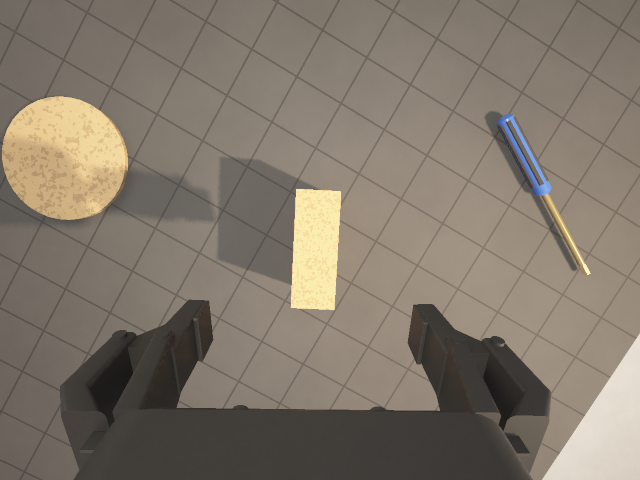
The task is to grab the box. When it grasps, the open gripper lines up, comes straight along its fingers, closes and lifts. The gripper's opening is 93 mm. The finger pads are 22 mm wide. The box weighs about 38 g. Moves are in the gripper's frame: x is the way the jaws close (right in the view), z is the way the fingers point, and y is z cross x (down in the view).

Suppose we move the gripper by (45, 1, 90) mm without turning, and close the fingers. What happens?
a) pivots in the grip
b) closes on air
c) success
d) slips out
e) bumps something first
e
